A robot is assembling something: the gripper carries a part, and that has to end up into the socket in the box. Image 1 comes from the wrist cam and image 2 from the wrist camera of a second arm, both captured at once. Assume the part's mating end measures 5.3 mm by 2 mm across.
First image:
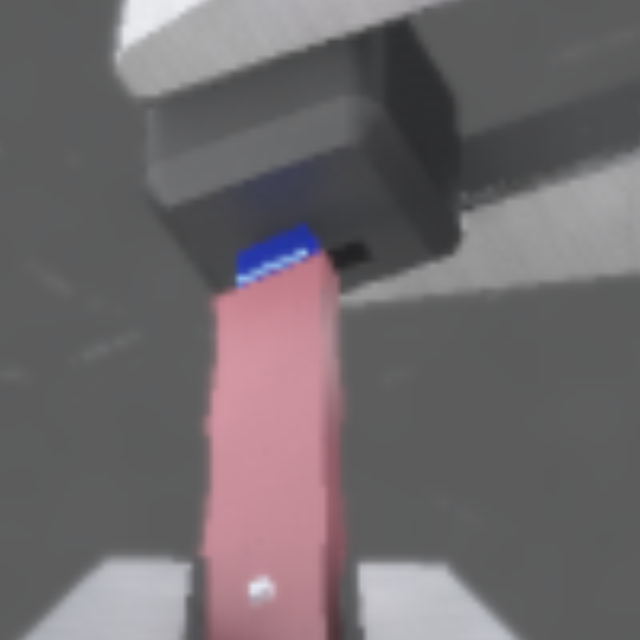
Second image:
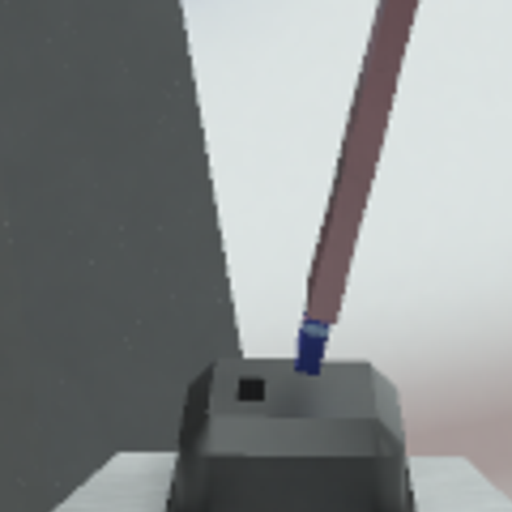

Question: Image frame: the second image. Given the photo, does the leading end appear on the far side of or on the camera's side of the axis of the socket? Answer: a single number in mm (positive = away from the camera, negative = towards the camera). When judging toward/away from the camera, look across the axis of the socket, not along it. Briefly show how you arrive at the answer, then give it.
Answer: The second image: leading end at (306, 360), socket at (251, 389)
The first image: leading end at (278, 248), socket at (332, 261)
Let g be the gap along the axis, d the offset away from the second image's camera, and s the offset to the right in the second image
s ≈ 4.4 mm
In the second image it looks 2.3 mm out along the axis: 0.95 g + 0.32 d = 2.3
In the first image it looks -3.8 mm across the axis (right is positive): -0.89 d - 0.46 s = -3.8
Solving: g = 1.7 mm, d = 2.0 mm
So: 2.0

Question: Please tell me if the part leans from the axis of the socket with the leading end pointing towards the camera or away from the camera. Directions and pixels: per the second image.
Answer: Away

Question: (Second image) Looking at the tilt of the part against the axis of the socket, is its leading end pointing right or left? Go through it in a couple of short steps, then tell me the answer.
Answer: Leading end at (306, 360)
20 mm back along its center line: (364, 131)
If it were straight, that would be at (310, 117)
The difference has a component of 53.7 px right
At about 12.77 px/mm, that's 53.7 / 12.77 = 4.2 mm
Its tail end leans asin(4.2 / 20) = 12° that way, so its leading end points left
So: Left

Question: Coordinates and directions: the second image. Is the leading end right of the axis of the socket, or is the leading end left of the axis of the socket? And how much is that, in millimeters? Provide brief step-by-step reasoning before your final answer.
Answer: Leading end at (306, 360), socket at (251, 389)
Gap along the axis ≈ 1.8 mm
Pushed straight in, it lands at (306, 381)
Its miss has a component of 54.7 px right
Scale that way ≈ 12.41 px/mm
Offset = 54.7 / 12.41 = 4.4 mm
So: Right, 4.4 mm
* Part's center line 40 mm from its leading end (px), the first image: (272, 604)
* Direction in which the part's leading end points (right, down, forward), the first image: [0.00, -0.45, 0.89]
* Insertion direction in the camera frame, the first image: [0.01, -0.66, 0.75]
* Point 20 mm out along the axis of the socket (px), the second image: (253, 144)
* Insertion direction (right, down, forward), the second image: [-0.01, 0.98, 0.18]
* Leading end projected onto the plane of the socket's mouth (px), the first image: (278, 230)
